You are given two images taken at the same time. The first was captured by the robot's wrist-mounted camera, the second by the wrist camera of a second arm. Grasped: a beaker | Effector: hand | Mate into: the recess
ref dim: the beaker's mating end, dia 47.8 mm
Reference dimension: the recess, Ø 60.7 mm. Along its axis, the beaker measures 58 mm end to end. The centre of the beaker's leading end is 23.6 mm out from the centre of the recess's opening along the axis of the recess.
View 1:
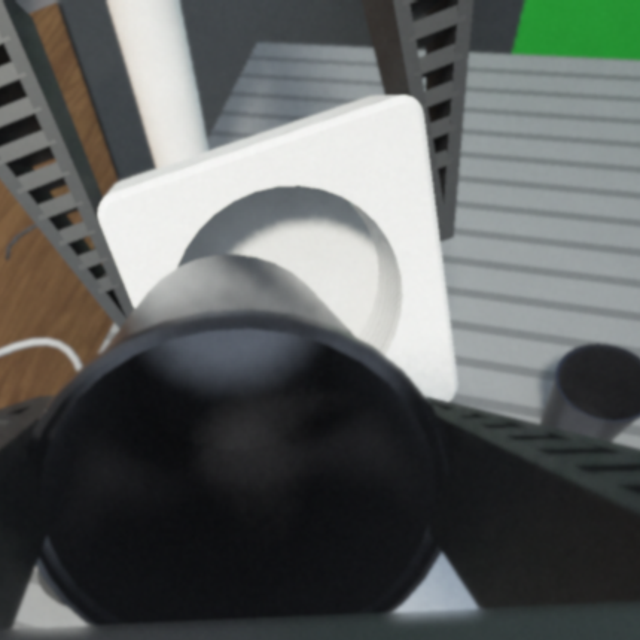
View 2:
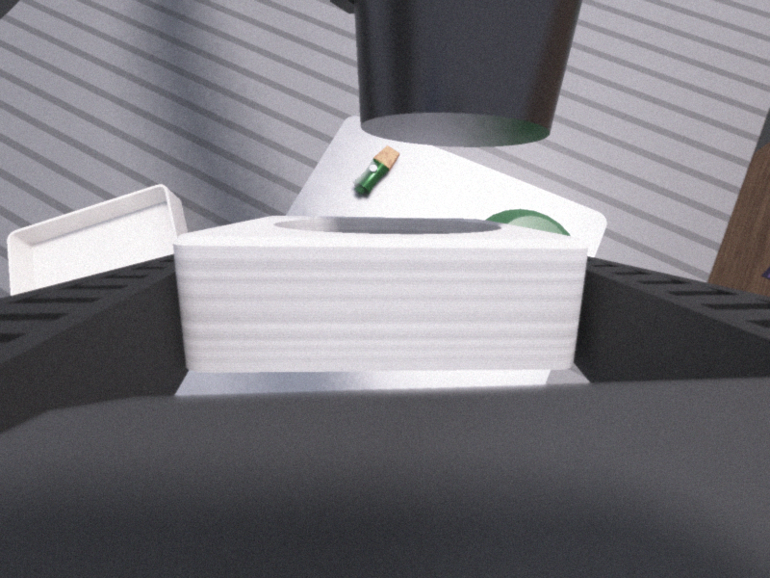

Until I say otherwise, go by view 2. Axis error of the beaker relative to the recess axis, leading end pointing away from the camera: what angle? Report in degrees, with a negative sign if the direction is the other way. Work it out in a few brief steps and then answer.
If it were straight, the beaker would be seen about 98° from end-on
It's seen about 99° from end-on
Its back end leans 99 - 98 = 1° away from the camera, so its leading end points toward the camera
=> -1
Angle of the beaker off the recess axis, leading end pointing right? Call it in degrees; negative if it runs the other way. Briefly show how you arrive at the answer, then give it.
Leading end at [451, 133]
20 mm back along its center line: [459, 48]
If it were straight, that would be at [456, 48]
The difference has a component of 3.6 px right
At about 4.04 px/mm, that's 3.6 / 4.04 = 0.9 mm
Its back end leans asin(0.9 / 20) = 3° that way, so its leading end points left
=> -3
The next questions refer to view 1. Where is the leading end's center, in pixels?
[231, 362]
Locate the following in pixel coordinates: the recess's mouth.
[287, 312]
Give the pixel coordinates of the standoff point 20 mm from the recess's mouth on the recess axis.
[300, 339]
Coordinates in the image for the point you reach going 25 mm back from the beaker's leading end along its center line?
[234, 414]
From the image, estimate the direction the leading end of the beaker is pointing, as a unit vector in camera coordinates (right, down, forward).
[-0.05, -0.52, 0.85]
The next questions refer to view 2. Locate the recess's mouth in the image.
[387, 224]
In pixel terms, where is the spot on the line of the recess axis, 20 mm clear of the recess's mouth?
[388, 147]
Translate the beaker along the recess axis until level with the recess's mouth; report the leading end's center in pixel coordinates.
[447, 225]
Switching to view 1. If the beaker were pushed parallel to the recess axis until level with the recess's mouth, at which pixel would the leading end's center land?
[225, 327]
